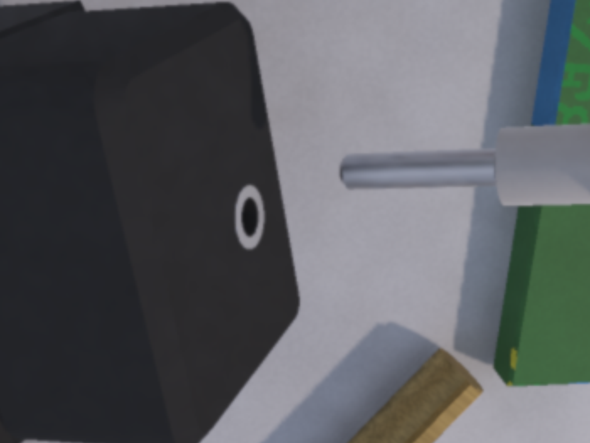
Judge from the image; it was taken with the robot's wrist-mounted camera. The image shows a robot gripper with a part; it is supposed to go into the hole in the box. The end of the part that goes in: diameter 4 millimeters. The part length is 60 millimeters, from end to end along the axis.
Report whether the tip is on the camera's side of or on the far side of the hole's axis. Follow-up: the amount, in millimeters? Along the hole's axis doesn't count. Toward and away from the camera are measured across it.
far side, 3.0 mm
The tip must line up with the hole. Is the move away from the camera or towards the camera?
towards
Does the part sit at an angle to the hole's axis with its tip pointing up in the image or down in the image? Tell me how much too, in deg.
down, 1 degree
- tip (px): (344, 172)
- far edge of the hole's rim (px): (258, 216)
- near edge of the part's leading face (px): (339, 171)
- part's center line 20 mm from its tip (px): (522, 166)
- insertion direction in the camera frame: [-0.96, 0.00, 0.29]
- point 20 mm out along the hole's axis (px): (423, 217)
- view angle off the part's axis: 69 degrees
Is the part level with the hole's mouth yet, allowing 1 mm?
no
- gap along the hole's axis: 10.0 mm
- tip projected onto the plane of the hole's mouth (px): (260, 173)
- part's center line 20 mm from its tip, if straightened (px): (523, 169)
